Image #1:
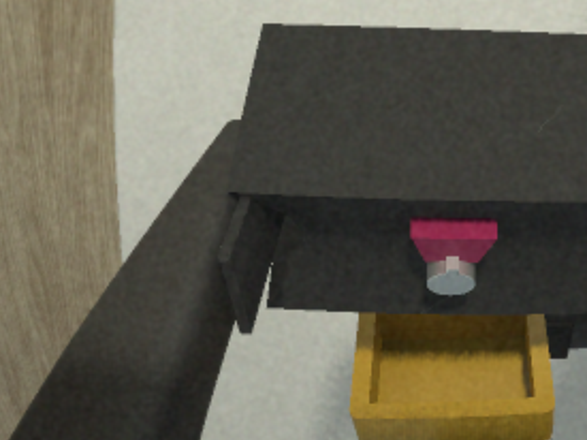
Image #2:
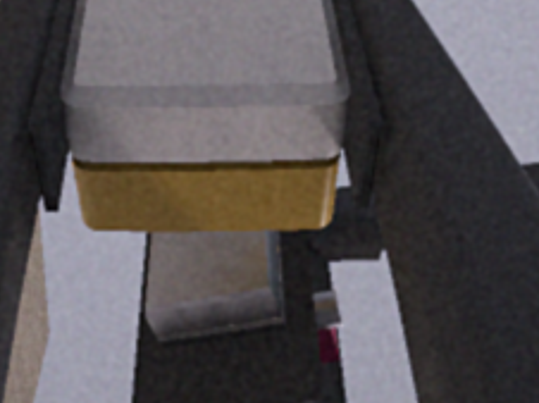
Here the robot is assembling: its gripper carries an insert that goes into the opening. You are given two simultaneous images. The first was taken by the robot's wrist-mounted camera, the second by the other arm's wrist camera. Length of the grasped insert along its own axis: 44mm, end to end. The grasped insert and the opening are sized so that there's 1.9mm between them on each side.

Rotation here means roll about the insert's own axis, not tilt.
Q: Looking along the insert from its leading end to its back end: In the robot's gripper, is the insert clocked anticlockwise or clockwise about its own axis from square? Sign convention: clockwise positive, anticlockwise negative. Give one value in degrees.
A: 0
